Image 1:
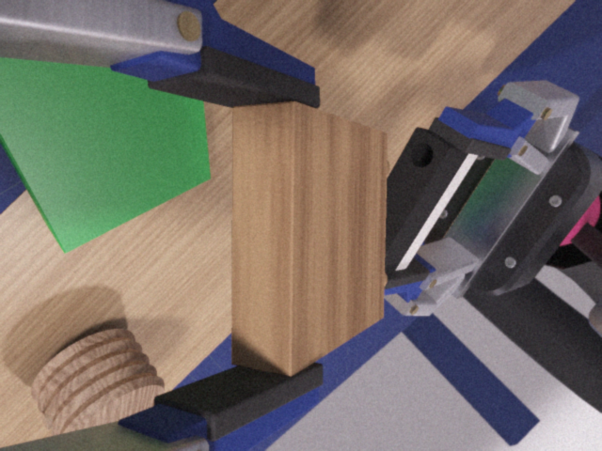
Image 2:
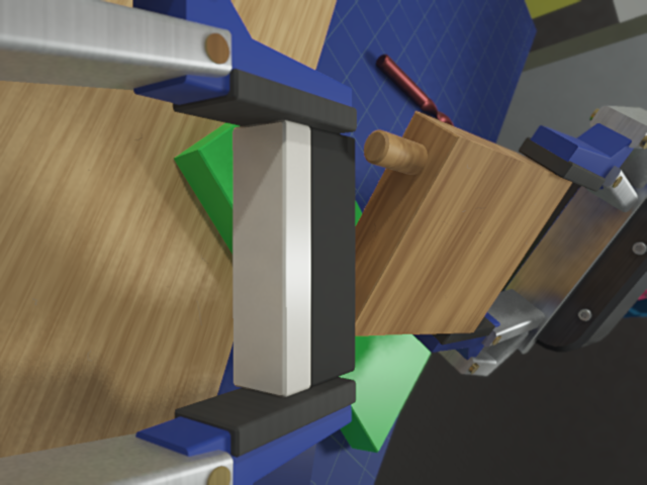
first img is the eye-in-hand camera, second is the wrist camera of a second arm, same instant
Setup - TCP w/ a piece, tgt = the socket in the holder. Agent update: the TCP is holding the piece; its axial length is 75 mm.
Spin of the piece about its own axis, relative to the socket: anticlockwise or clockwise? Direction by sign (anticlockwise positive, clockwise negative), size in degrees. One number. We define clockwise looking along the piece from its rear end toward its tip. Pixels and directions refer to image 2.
32
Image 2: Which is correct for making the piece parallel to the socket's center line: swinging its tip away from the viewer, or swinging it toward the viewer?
toward
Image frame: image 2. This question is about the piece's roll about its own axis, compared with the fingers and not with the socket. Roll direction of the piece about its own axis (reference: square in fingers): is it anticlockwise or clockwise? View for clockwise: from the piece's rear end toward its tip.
clockwise
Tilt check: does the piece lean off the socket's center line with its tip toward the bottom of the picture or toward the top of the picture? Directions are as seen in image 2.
up
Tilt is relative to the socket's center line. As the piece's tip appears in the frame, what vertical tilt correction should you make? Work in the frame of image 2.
Tip tilted down
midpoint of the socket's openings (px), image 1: x=393, y=203
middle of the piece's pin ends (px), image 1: x=378, y=223
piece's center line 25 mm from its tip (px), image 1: x=350, y=227
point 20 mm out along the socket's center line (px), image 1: x=360, y=203
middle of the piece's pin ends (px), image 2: x=337, y=220
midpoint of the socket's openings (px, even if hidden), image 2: x=329, y=254
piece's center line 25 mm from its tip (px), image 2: x=405, y=231
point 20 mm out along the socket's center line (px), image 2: x=374, y=251
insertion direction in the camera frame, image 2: [-0.59, 0.02, -0.81]
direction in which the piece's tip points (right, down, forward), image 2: [-0.73, -0.09, -0.67]
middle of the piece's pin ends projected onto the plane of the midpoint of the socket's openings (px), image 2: x=330, y=219
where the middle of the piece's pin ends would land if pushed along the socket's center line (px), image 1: x=382, y=223
